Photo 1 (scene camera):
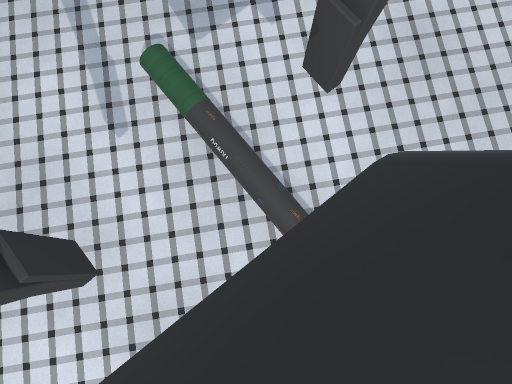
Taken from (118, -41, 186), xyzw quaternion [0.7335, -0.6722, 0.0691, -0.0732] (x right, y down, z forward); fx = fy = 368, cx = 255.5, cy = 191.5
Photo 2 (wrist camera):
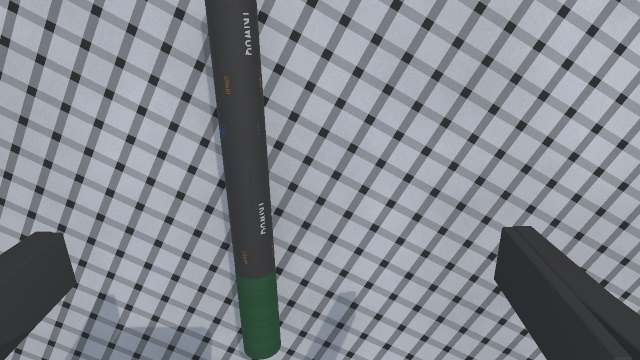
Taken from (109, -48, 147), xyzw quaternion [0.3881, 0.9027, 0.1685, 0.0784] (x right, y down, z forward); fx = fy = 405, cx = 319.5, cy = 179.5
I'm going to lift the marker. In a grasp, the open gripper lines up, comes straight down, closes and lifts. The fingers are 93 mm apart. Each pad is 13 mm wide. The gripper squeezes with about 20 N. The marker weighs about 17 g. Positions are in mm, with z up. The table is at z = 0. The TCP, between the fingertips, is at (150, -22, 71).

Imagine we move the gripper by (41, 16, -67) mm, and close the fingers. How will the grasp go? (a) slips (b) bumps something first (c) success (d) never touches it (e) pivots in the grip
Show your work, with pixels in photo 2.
Open fingertips: (148, 253) and (374, 250)
Their height above the table: 3 mm
Way in: clear.
The fingers overlap it by 13 mm from their tips.
Width at the pads: 15 mm
Once gripped, the pads press on it head-on.
Weight: about 17 g
Center of mass: (249, 200), 27 mm horizontally from the middle of where it's gripped
The pads can hold that.
Answer: c

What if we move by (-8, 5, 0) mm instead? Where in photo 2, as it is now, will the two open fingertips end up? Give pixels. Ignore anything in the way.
(110, 248) and (542, 244)

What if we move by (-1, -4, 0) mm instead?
(55, 243) and (487, 238)

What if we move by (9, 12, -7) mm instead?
(109, 291) and (484, 288)

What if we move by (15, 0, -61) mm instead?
(146, 193) and (398, 189)
